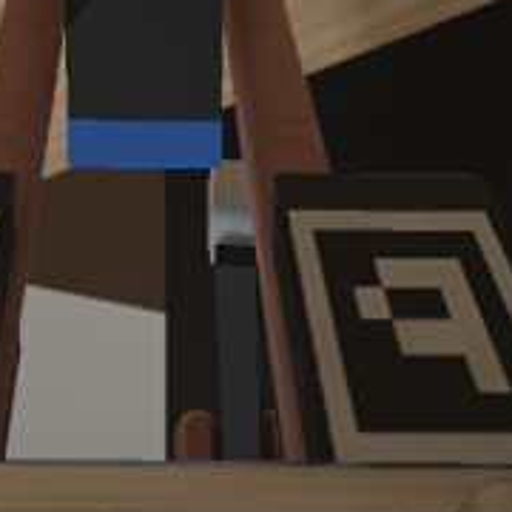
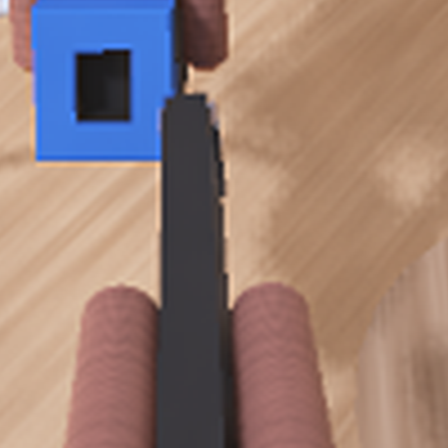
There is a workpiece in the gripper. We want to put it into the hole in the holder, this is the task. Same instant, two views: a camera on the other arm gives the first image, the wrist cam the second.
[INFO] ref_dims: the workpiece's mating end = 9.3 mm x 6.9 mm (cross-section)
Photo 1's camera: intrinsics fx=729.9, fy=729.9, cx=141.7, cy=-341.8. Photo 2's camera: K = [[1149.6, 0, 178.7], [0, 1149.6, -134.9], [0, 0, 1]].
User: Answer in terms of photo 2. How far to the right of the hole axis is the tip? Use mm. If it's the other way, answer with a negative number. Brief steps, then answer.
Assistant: Tip at [192, 132], hole at [103, 87]
Gap along the axis ≈ 12.0 mm
Pushed straight in, it lands at [196, 99]
Its miss has a component of 93.8 px right
Scale that way ≈ 7.36 px/mm
Offset = 93.8 / 7.36 = 12.7 mm
Answer: +12.7
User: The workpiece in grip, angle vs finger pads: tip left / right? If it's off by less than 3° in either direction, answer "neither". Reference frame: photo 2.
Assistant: neither
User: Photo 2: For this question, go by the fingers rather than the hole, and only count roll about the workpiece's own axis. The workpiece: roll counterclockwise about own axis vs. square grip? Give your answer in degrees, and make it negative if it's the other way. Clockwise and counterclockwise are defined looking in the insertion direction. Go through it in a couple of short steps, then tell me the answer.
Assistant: Across its tip, its midline runs from [171, 134] to [214, 129]
Square in the fingers, that would run from [171, 132] to [214, 131]
So it's rolled about 6° counterclockwise
Answer: +6
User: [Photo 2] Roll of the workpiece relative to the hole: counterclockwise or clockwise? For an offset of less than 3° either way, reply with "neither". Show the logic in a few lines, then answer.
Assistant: Across its tip, its midline runs from [171, 134] to [214, 129]
Matched to the hole, that would run from [171, 132] to [214, 131]
So it's rolled about 6° counterclockwise
Answer: Counterclockwise
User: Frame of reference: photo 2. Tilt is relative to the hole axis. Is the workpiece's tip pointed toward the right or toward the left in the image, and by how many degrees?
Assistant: Toward the left, 4°
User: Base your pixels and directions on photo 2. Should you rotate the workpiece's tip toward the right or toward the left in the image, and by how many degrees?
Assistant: Toward the right, 4°
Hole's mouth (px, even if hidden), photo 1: [144, 109]
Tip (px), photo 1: [233, 181]
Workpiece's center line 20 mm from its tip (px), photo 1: [237, 301]
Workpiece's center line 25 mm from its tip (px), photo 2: [195, 237]
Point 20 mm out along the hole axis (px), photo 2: [82, 142]
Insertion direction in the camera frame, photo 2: [0.05, -0.14, 0.99]
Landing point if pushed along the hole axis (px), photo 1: [234, 101]
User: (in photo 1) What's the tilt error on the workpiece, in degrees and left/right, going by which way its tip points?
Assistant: 3° left
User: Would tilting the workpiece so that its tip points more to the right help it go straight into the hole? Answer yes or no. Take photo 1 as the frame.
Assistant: yes
